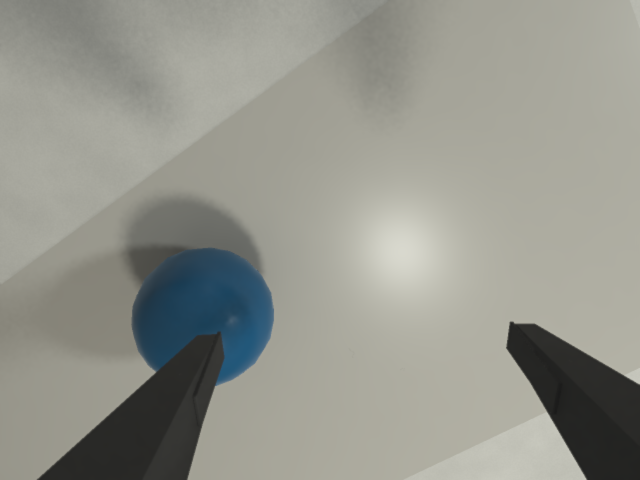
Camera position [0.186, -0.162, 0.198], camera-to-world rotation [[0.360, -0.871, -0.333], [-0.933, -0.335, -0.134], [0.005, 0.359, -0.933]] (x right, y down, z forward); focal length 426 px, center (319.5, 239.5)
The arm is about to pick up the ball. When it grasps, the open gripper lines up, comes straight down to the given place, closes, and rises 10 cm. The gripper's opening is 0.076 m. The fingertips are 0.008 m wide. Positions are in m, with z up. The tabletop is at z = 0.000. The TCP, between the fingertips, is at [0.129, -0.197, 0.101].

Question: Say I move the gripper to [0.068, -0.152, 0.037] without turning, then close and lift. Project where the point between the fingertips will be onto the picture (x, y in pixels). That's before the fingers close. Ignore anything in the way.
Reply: [201, 334]

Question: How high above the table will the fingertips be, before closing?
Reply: 0.037 m

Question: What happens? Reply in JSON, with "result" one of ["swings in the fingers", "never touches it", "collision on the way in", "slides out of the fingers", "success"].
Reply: {"result": "success"}

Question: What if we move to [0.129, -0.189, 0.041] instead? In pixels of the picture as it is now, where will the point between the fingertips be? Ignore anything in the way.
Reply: [329, 245]

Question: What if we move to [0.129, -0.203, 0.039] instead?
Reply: [361, 254]
